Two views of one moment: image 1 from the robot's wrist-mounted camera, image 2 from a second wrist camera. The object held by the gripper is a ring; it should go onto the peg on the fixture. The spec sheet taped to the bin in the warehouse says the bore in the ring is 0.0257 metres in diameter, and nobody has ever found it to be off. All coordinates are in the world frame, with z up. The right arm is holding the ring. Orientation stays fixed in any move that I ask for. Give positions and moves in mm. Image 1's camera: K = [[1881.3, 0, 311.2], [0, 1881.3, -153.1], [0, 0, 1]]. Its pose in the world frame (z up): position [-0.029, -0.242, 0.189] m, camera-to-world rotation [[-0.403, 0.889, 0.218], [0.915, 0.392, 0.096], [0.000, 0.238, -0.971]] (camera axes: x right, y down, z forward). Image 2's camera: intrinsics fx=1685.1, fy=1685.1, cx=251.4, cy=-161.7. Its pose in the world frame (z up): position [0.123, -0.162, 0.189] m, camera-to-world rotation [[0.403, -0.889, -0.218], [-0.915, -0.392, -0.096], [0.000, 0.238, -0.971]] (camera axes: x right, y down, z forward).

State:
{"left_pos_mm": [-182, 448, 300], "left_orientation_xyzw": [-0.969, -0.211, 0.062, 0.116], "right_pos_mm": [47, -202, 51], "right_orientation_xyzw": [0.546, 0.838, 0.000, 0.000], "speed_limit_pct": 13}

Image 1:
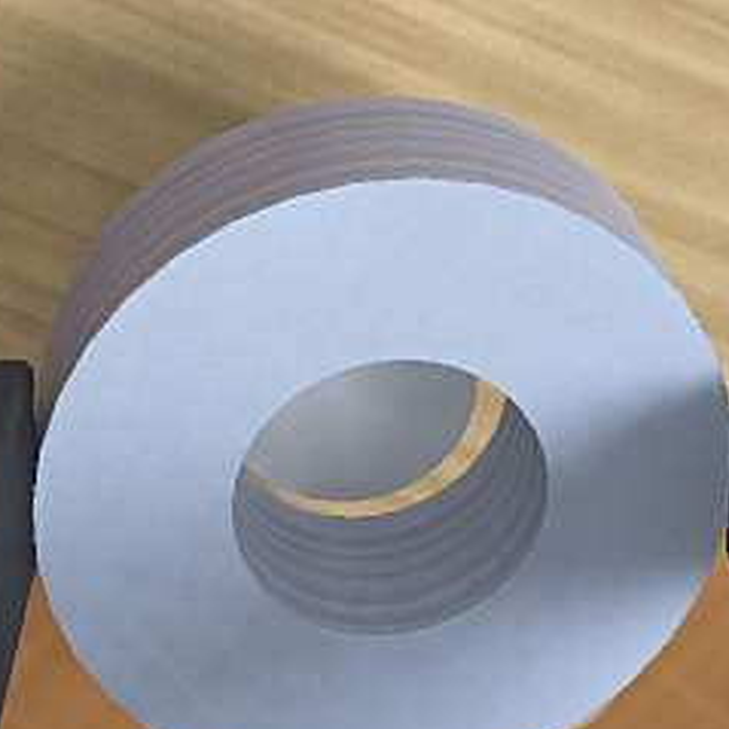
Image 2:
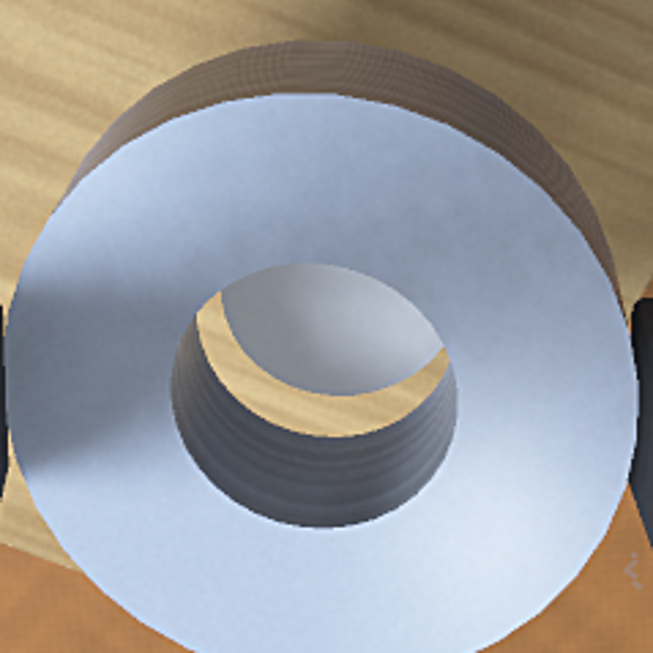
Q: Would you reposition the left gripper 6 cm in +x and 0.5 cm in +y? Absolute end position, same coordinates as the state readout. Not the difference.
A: [-122, 453, 300]

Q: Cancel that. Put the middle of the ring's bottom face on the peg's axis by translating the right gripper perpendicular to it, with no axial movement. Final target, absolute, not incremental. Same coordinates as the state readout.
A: [49, -203, 51]
